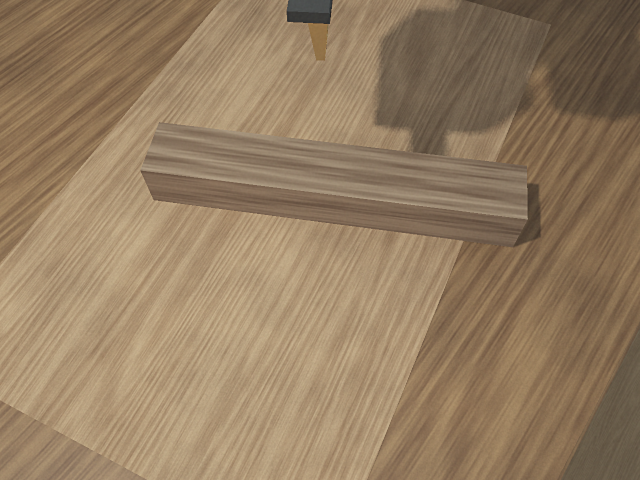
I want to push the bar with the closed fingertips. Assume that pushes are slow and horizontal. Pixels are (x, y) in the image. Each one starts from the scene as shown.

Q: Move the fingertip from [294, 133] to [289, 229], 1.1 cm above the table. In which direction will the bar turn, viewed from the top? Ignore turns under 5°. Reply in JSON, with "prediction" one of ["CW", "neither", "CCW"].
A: {"prediction": "CCW"}

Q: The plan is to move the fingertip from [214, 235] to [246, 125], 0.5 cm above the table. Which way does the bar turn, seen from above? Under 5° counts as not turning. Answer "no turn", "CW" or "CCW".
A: CW

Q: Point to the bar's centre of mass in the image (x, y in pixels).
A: [332, 183]

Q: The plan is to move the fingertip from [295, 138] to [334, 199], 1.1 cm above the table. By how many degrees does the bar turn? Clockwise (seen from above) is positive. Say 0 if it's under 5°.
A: -10

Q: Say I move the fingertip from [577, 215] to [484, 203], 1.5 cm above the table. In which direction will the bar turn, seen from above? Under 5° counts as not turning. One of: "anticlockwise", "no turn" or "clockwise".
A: no turn

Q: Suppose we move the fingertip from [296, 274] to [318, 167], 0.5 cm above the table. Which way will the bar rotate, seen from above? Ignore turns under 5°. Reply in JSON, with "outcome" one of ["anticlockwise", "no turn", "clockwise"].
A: {"outcome": "clockwise"}

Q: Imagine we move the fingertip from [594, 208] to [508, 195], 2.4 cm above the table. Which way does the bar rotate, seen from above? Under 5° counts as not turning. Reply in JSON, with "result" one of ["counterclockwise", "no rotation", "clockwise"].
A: {"result": "no rotation"}

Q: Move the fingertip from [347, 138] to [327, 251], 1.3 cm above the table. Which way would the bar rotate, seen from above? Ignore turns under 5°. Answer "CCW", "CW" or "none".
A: CW

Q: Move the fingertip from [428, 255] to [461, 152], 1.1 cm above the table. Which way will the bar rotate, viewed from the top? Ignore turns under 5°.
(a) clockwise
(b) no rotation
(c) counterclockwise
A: c

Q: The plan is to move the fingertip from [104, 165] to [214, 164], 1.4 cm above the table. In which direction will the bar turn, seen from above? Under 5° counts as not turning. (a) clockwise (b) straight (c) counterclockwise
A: b
